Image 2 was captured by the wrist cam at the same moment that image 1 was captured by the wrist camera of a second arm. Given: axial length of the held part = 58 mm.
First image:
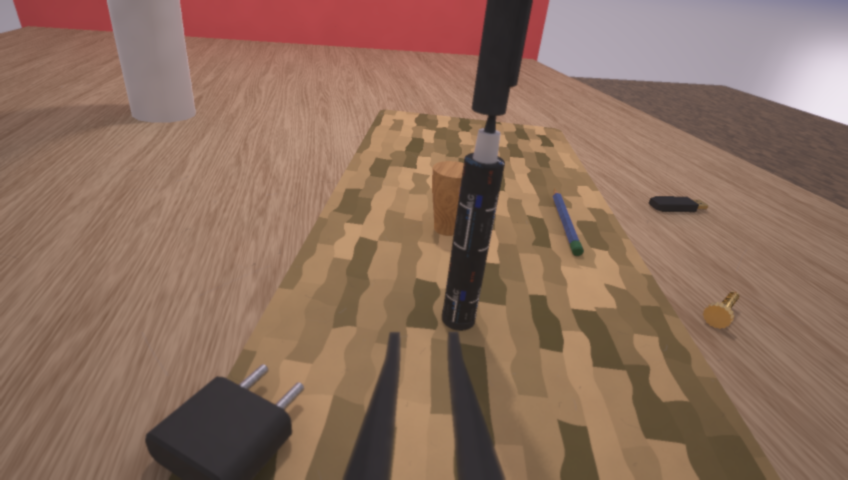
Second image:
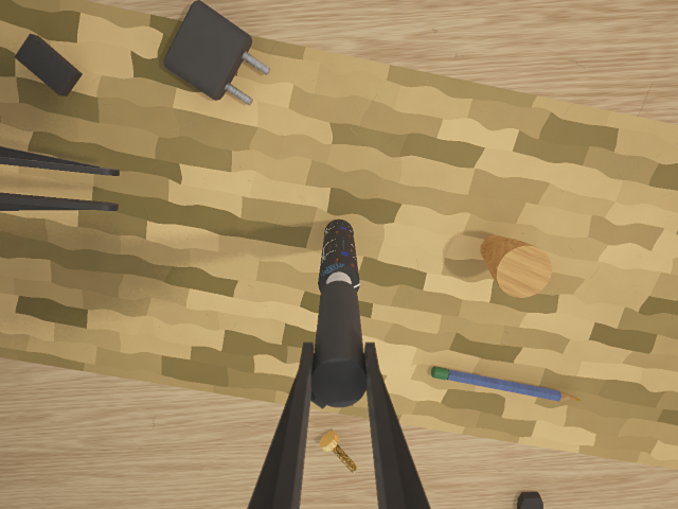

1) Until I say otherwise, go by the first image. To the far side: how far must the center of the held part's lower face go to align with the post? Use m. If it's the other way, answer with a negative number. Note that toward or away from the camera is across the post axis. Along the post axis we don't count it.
0.0005
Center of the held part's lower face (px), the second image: (338, 297)
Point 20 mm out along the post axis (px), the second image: (338, 324)
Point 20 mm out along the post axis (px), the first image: (501, 62)
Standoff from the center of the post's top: 0.0006 m
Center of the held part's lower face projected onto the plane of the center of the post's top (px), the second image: (338, 297)
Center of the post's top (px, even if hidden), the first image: (492, 112)
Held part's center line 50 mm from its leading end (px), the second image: (338, 367)
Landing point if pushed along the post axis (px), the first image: (488, 112)
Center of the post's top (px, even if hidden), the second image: (338, 302)
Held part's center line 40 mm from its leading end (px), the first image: (505, 3)
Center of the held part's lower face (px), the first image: (488, 111)
